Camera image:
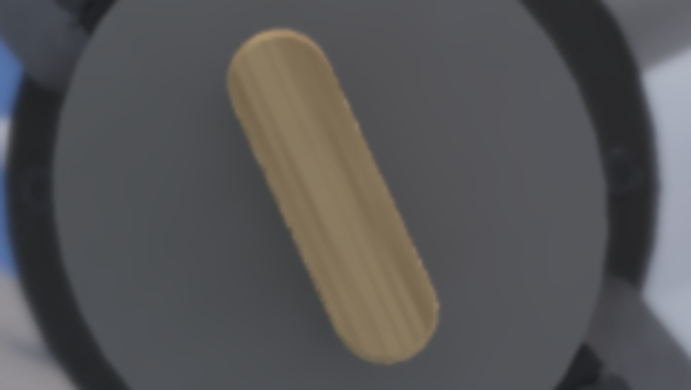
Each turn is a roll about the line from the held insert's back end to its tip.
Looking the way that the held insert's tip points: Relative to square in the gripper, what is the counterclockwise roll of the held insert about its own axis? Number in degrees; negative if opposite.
14.6

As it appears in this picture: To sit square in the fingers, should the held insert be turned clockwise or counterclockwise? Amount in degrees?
14.6° counterclockwise

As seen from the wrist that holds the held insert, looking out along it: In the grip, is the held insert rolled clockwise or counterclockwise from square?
Counterclockwise

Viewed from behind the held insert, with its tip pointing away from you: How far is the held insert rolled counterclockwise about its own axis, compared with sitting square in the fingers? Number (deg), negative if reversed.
14.6
